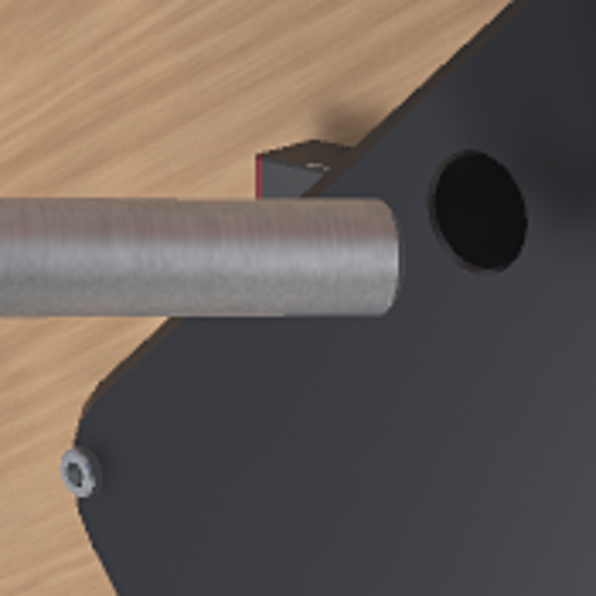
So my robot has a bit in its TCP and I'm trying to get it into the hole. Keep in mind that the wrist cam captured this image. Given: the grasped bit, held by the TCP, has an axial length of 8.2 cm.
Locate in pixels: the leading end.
(389, 257)
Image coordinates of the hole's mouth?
(476, 212)
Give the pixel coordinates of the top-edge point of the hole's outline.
(458, 157)
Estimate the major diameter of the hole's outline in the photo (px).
117 px
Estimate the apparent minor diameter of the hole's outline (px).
87 px
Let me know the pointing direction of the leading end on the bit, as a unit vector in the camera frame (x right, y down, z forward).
[0.96, 0.04, 0.27]
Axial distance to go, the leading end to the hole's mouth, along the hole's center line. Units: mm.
11 mm
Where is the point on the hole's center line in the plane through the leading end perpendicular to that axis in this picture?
(378, 243)
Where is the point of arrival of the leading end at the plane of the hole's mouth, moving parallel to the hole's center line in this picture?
(487, 225)
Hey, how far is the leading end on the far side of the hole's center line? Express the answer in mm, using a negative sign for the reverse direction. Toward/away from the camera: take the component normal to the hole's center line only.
-1
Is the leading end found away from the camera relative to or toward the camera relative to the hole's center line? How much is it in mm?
Toward, 1 mm
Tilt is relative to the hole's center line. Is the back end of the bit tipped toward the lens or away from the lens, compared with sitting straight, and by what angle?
Away from the lens, 25.9°
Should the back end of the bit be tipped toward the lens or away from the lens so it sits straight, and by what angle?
Toward the lens, 25.9°
